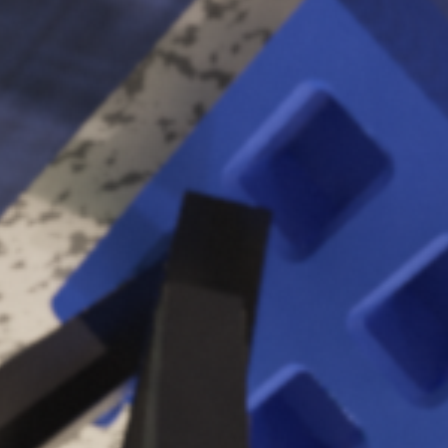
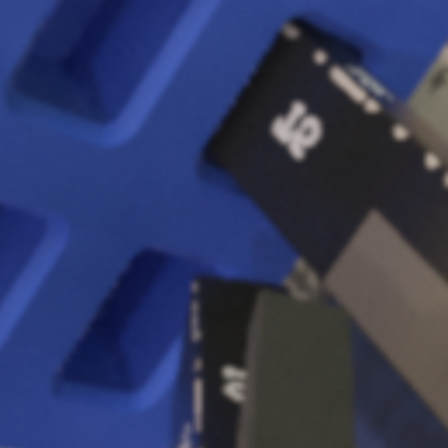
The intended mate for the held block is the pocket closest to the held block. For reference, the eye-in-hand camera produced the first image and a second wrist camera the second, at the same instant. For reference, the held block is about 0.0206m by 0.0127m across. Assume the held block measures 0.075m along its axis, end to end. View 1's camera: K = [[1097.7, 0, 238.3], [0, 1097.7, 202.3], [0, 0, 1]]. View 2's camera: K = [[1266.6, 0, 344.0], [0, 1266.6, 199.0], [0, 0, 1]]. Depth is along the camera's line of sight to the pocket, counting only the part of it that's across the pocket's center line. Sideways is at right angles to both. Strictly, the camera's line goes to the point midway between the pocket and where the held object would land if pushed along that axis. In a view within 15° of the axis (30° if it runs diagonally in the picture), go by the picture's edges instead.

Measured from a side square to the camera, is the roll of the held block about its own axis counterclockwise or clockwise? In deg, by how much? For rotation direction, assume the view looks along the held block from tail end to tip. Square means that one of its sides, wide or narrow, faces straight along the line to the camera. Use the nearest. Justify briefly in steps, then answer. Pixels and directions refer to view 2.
Across its tip, its midline runs from x=187, y=343 to x=272, y=353
Square to the camera, that would run from x=186, y=352 to x=272, y=344
So it's rolled about 14° clockwise
=> clockwise, 14°
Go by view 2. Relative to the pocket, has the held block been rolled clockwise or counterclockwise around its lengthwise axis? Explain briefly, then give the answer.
Across its tip, its midline runs from x=187, y=343 to x=272, y=353
Matched to the pocket, that would run from x=193, y=329 to x=266, y=367
So it's rolled about 22° counterclockwise
=> counterclockwise
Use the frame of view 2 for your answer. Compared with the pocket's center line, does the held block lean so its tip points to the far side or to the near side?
far side
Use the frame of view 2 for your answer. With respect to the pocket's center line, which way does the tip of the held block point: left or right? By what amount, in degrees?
right, 14°
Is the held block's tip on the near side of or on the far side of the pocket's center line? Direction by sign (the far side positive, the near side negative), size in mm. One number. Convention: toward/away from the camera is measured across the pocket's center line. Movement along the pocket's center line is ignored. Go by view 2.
-4.8
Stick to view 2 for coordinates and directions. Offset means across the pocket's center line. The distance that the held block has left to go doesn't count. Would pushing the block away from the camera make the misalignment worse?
No
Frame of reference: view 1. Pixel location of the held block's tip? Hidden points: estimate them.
x=216, y=247
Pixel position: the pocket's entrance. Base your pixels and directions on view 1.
x=303, y=175
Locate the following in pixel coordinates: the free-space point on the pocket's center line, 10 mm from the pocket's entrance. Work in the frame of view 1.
x=270, y=196
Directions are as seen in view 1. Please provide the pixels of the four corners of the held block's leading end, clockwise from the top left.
x=189, y=190, x=268, y=208, x=240, y=301, x=167, y=284
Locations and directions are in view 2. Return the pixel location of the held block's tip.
x=229, y=348
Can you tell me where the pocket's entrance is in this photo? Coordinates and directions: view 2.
x=145, y=332
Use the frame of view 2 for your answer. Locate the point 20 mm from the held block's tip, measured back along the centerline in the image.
x=236, y=428
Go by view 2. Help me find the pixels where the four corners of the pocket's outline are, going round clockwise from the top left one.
x=146, y=253, x=230, y=277, x=144, y=404, x=58, y=388
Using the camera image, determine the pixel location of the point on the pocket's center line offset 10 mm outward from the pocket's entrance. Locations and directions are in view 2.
x=176, y=377
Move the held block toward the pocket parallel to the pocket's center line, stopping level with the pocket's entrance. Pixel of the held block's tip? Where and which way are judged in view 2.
x=179, y=279
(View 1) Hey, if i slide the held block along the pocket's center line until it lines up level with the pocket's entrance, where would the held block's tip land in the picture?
x=269, y=211
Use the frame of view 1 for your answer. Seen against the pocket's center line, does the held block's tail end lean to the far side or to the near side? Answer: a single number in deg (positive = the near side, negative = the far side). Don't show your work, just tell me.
+5
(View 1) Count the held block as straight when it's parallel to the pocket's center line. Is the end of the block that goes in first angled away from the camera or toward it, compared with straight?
away
